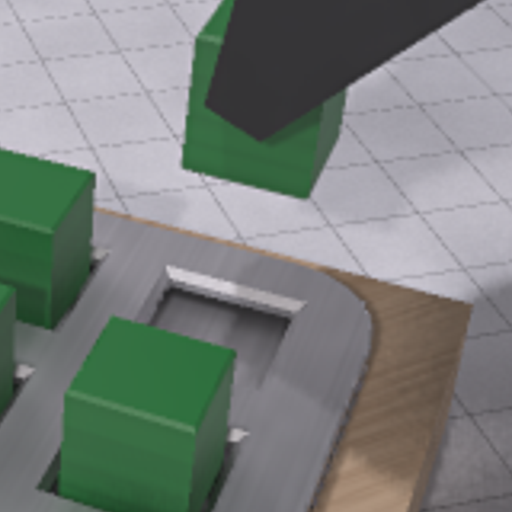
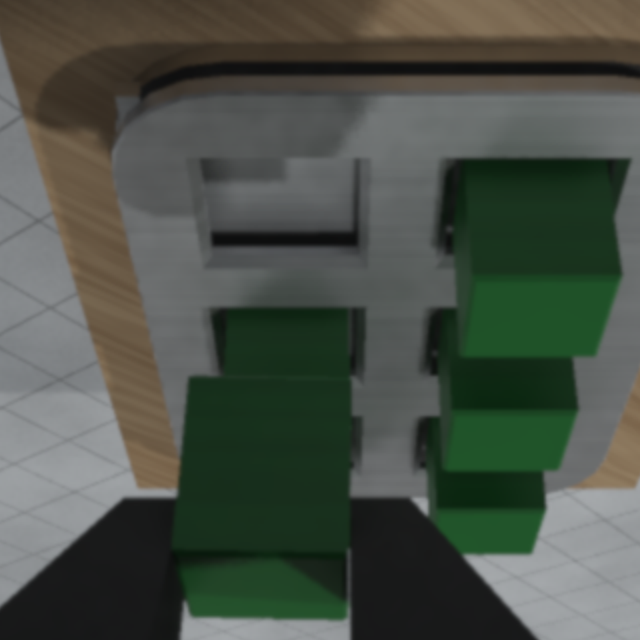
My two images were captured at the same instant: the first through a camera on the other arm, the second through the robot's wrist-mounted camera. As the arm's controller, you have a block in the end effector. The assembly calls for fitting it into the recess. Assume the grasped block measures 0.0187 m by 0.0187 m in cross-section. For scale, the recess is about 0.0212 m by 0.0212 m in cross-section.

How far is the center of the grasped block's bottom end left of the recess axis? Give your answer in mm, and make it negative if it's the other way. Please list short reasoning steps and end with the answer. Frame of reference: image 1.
Leading end at (260, 155), recess at (213, 325)
Gap along the axis ≈ 33.5 mm
Pushed straight in, it lands at (238, 332)
Its miss has a component of 25.3 px right
Scale that way ≈ 6.41 px/mm
Offset = 25.3 / 6.41 = 3.9 mm
=> -3.9

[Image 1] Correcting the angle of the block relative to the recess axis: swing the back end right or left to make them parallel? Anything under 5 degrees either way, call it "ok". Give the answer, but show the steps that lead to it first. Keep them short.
Leading end at (260, 155)
10 mm back along its center line: (269, 97)
If it were straight, that would be at (268, 97)
The difference has a component of 1.0 px right
At about 7.08 px/mm, that's 1.0 / 7.08 = 0.1 mm
Its back end leans asin(0.1 / 10) = 1° that way, so its leading end points left
=> ok

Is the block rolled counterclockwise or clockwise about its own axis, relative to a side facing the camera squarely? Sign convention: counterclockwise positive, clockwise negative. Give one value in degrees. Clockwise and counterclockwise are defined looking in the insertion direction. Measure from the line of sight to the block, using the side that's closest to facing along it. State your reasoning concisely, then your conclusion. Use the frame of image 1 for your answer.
Across its leading end, its midline runs from (203, 141) to (319, 170)
Square to the camera, that would run from (201, 147) to (321, 164)
So it's rolled about 11° clockwise
=> -11

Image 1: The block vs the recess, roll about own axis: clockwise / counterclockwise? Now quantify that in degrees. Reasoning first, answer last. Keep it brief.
Across its leading end, its midline runs from (203, 141) to (319, 170)
Matched to the recess, that would run from (203, 141) to (319, 170)
So it's rolled about 0°
=> 0 degrees

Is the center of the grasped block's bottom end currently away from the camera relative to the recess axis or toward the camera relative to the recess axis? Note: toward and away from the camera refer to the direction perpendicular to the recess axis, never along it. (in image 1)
Toward

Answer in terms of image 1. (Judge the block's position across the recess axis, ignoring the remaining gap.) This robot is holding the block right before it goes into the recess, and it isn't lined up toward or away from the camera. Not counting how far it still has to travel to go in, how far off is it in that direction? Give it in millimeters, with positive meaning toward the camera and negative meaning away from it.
+0.9 mm
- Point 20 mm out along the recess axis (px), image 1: (225, 223)
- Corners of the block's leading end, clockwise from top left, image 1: (220, 114), (334, 141), (304, 200), (185, 170)
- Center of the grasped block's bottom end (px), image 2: (274, 415)
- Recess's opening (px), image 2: (282, 216)
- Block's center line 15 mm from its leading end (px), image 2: (267, 528)
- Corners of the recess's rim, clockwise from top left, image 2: (197, 165), (360, 165), (358, 263), (211, 263)
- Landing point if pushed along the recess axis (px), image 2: (280, 197)

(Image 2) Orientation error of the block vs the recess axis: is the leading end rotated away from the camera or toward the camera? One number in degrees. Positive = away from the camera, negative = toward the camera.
0
